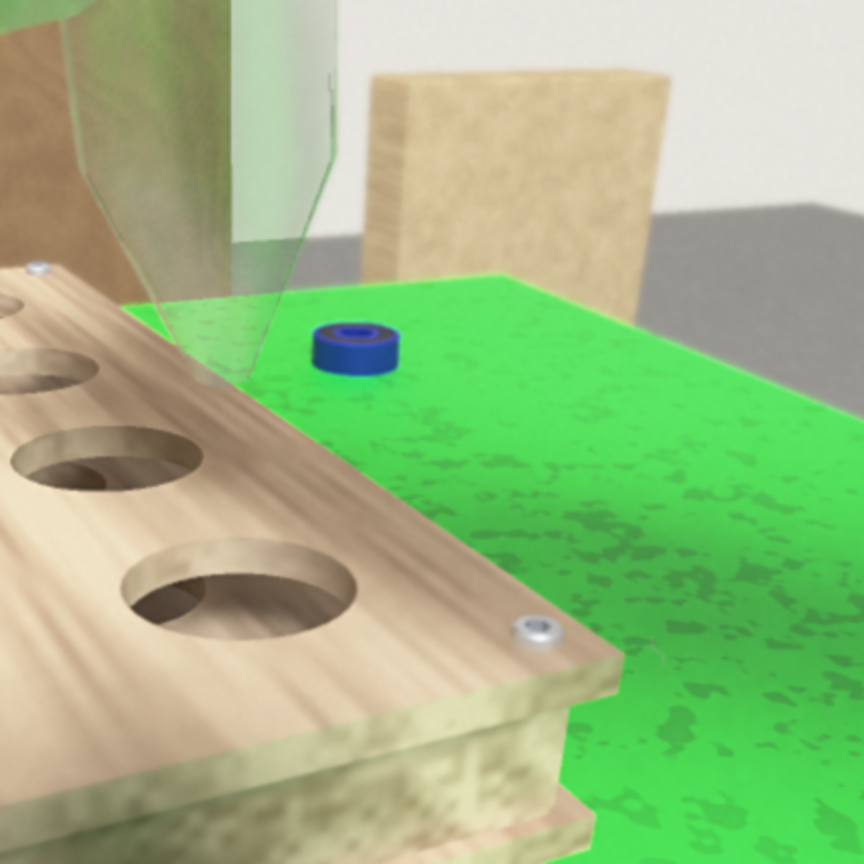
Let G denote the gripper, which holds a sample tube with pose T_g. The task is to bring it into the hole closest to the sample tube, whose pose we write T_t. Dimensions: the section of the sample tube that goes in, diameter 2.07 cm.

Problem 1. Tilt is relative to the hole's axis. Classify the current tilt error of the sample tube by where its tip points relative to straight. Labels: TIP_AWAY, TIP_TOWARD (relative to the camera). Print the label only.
TIP_AWAY
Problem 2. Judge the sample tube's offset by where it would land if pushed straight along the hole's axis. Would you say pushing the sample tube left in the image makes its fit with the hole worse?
Yes
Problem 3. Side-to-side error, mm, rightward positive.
-1 mm
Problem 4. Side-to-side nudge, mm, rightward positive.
1 mm
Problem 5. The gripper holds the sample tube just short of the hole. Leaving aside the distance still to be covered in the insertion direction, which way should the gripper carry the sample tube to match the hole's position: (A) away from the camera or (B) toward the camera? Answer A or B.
B
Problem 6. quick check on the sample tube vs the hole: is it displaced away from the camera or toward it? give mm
away from the camera, 2 mm
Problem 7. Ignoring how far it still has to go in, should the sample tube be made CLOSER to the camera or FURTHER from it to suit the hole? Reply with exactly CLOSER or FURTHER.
CLOSER
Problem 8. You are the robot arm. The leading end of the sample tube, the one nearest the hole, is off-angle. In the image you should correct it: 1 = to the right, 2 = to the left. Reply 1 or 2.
2
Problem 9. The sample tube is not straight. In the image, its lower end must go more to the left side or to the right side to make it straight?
left
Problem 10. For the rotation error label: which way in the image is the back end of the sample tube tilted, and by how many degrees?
Left, 3°
